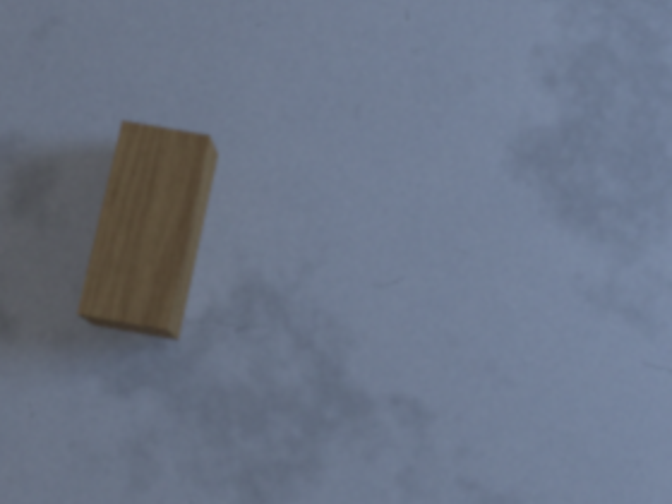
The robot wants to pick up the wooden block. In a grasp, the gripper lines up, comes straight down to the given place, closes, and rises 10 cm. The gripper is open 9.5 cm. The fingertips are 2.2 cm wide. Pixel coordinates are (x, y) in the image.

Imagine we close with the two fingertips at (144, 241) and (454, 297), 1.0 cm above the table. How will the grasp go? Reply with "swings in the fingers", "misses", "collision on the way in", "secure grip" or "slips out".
collision on the way in
